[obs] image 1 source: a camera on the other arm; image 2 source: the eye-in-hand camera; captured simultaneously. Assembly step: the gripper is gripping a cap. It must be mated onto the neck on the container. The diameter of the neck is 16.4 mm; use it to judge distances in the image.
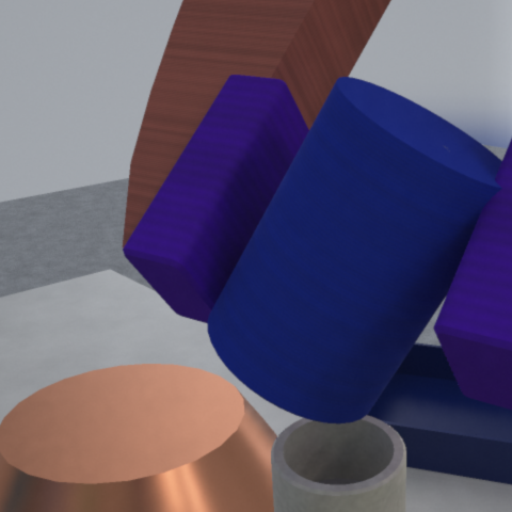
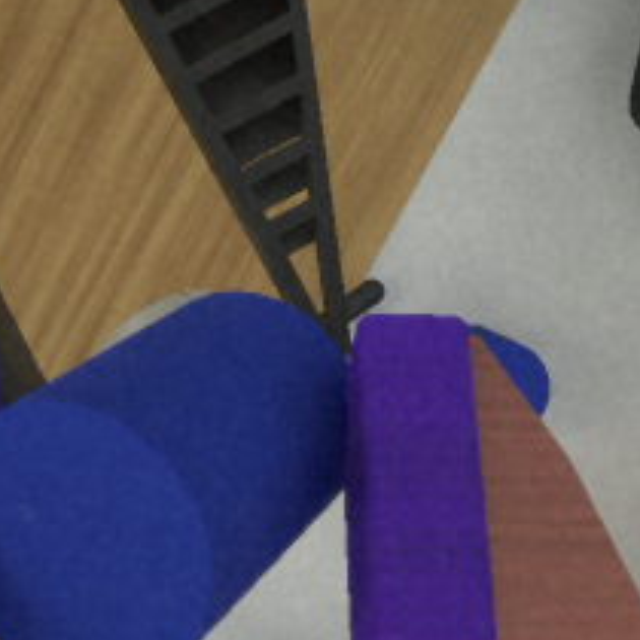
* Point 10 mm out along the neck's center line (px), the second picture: [210, 460]
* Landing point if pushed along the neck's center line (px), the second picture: [241, 397]
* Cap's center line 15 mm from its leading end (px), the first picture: [356, 251]
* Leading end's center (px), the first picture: [291, 359]
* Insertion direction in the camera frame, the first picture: [0.03, 0.92, 0.39]
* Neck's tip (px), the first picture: [338, 448]
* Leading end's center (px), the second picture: [248, 410]
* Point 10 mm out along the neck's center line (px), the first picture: [336, 378]
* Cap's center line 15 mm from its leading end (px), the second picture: [169, 472]

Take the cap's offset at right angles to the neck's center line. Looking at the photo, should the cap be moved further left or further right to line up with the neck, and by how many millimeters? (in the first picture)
Further right, 5 mm

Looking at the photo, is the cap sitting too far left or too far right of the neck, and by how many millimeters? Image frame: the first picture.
Too far left, 5 mm

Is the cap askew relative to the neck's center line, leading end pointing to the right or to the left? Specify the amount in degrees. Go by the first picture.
30° left

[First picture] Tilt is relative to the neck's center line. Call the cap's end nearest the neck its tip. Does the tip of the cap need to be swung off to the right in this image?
Yes.

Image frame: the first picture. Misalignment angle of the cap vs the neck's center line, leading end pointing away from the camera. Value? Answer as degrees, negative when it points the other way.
1

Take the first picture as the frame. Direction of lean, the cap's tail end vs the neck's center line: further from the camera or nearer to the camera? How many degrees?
1° nearer

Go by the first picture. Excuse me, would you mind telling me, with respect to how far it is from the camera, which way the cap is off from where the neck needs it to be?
Too near the camera

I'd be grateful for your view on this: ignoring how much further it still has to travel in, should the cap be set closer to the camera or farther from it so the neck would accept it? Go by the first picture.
farther
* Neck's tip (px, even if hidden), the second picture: [208, 448]
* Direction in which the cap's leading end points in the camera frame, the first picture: [-0.47, 0.81, 0.36]
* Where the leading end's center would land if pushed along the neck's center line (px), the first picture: [296, 463]
